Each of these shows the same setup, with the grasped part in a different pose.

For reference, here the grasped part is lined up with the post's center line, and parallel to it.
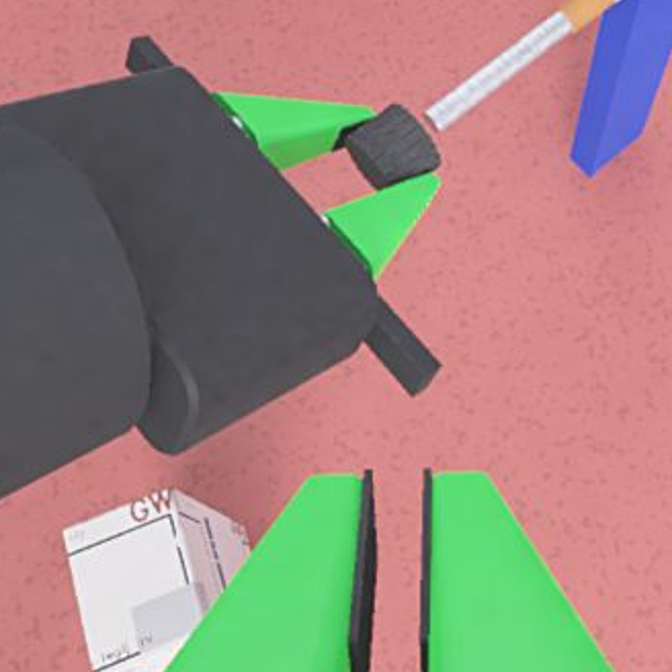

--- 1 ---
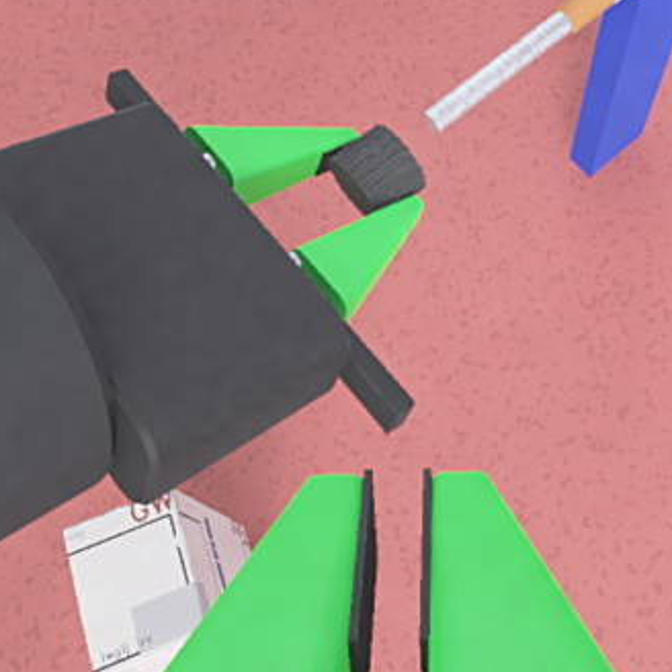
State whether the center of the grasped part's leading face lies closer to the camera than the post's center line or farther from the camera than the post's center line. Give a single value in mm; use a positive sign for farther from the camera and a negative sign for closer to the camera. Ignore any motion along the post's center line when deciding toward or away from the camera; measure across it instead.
-0.5
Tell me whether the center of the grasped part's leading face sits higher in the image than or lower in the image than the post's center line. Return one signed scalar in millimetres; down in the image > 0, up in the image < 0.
2.1
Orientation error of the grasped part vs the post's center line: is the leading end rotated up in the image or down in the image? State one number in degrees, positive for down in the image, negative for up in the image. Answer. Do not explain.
0.4

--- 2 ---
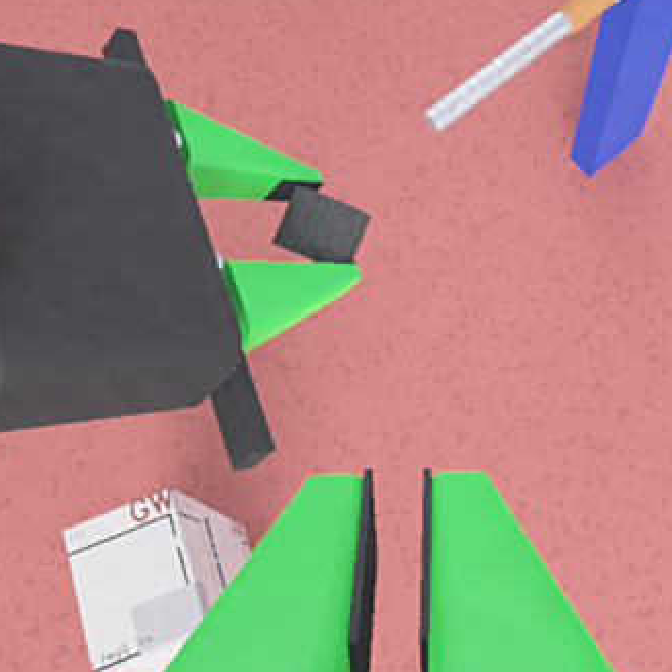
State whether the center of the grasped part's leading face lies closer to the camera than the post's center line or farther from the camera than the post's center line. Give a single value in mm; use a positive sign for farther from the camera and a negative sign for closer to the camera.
1.7
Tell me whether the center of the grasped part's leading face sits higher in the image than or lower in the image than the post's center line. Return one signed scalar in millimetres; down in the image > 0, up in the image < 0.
0.7
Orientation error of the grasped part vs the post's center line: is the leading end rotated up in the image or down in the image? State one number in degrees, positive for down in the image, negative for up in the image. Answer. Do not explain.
-29.7

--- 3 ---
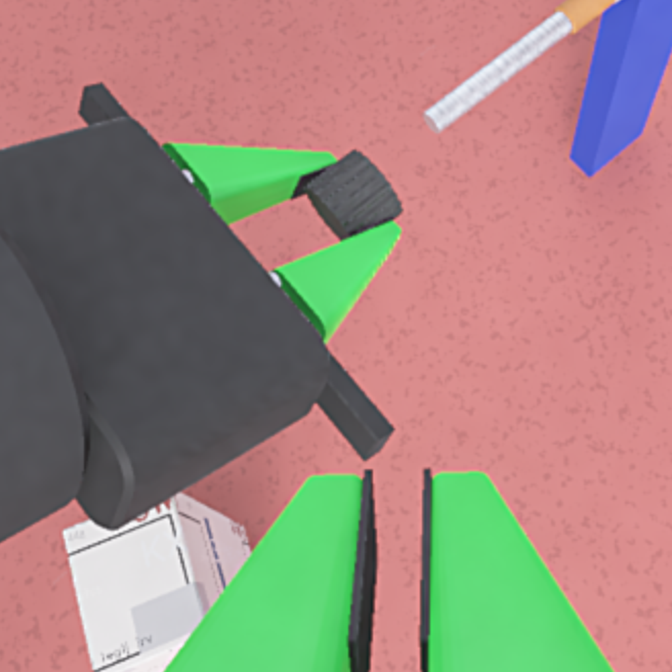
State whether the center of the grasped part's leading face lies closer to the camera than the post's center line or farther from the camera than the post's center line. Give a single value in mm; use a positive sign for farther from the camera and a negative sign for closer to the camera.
-0.8
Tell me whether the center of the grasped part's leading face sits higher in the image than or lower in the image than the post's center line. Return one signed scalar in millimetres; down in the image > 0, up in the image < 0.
3.7
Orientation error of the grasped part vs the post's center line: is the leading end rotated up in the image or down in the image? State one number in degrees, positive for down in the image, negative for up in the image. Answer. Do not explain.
0.0

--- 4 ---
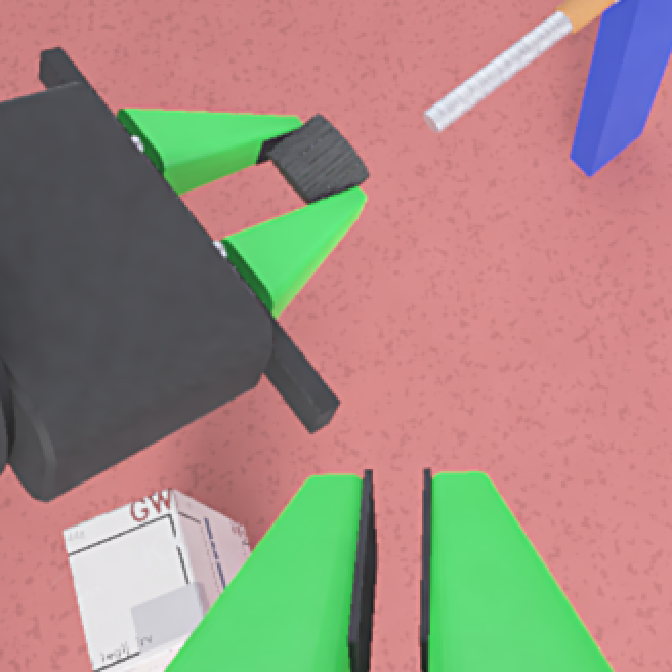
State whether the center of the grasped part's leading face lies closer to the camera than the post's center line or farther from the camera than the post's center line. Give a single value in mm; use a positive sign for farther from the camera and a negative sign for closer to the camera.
-6.0
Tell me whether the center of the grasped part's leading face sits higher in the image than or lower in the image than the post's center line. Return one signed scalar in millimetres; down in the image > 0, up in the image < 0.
-9.6
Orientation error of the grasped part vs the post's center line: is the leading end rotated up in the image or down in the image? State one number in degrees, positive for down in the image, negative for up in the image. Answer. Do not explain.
-2.6

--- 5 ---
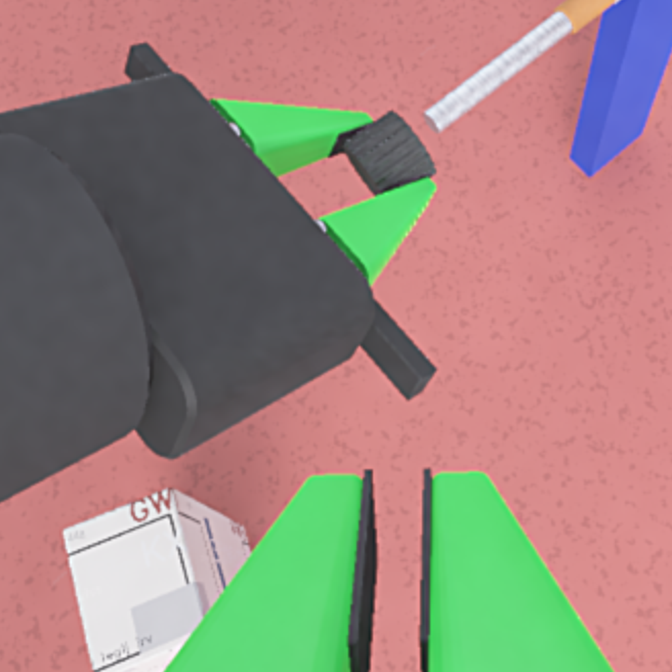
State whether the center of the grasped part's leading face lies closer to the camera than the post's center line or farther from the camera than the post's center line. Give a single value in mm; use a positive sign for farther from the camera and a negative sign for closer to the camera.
2.3
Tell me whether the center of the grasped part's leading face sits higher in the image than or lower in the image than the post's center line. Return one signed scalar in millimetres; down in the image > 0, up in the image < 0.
1.1
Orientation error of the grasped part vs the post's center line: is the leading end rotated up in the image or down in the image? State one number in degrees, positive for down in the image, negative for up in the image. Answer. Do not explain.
1.9

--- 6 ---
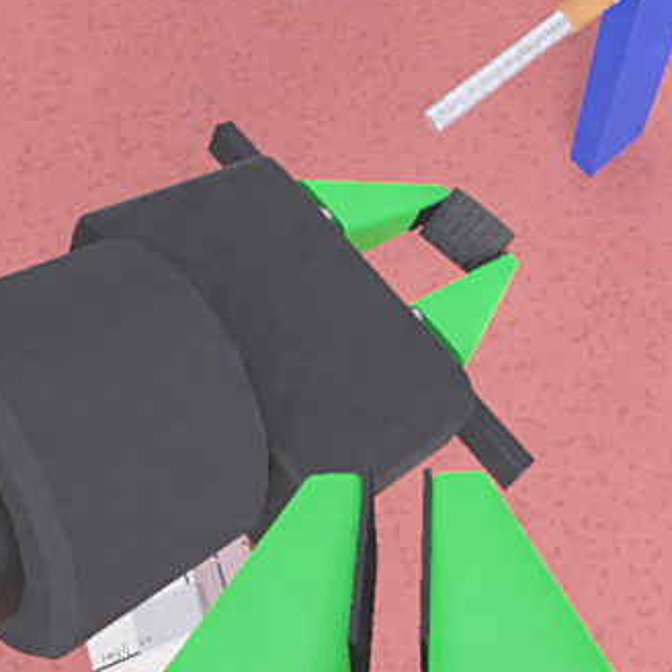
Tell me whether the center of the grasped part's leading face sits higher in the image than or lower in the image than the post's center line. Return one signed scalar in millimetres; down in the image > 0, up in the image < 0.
28.9
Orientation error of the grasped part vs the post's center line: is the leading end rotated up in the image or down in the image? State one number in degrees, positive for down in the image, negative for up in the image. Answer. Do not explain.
-12.4

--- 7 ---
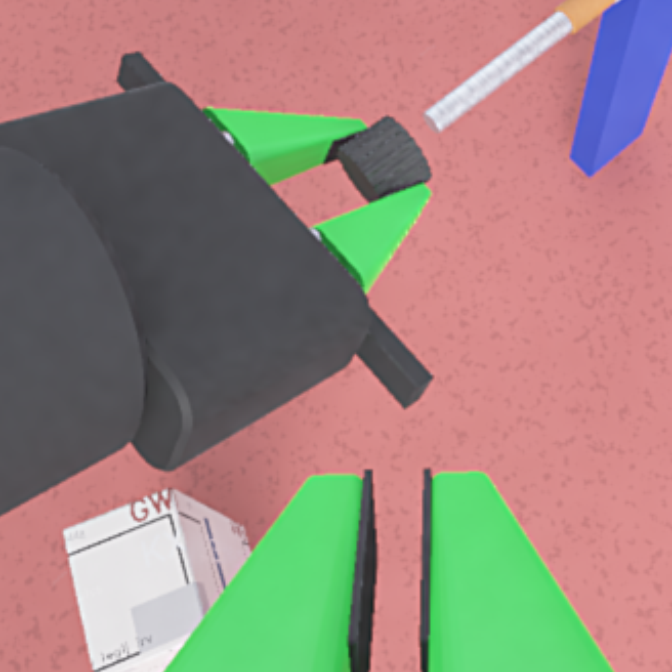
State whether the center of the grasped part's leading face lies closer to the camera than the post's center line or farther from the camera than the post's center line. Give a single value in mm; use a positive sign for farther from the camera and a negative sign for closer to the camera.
2.9
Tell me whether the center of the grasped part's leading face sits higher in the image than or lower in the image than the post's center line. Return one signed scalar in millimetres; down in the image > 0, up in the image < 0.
1.4
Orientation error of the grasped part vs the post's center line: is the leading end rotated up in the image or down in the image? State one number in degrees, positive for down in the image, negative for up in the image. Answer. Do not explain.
1.9
